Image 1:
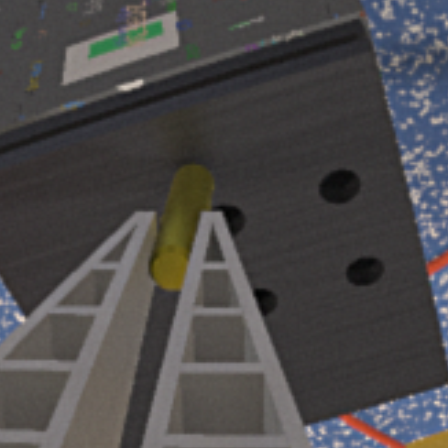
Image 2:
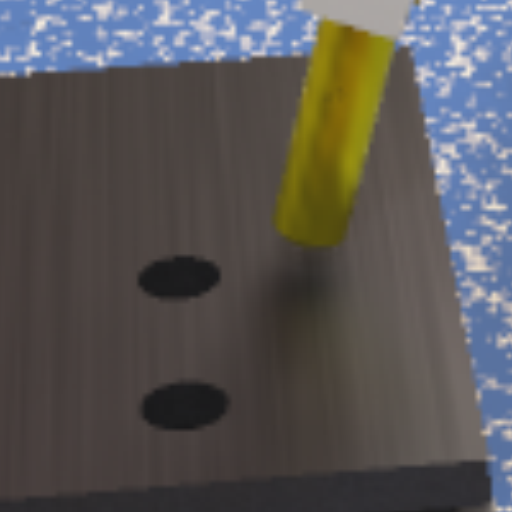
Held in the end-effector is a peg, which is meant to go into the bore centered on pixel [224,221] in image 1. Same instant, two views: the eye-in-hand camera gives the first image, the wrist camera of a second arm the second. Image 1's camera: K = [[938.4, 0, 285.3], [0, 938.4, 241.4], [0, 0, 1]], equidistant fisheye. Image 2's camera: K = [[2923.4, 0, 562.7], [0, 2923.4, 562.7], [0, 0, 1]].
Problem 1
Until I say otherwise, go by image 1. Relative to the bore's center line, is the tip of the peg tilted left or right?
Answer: Right
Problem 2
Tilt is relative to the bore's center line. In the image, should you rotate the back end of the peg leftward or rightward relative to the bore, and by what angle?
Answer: Rightward, 7°
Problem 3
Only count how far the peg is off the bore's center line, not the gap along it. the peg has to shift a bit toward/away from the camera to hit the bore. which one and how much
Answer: away, 14 mm
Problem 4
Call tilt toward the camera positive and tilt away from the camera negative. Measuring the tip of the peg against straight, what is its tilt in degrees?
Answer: -15°
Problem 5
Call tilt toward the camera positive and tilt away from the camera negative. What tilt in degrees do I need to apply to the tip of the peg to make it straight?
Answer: +15°
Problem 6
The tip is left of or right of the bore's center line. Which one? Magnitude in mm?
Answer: 6 mm left
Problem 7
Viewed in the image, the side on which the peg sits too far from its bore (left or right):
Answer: Left
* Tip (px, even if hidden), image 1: (194, 181)
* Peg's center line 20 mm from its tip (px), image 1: (184, 219)
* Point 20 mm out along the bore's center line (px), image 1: (232, 281)
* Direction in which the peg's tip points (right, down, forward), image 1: [0.00, -0.42, 0.91]
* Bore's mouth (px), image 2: (179, 277)
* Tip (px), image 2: (307, 234)
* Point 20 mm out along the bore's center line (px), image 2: (162, 121)
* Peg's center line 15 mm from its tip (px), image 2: (336, 116)
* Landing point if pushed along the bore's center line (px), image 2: (309, 257)
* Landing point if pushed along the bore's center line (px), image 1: (193, 173)
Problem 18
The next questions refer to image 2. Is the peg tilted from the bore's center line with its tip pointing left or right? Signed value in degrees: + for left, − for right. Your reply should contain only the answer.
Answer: 17
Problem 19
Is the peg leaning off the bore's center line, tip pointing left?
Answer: Yes
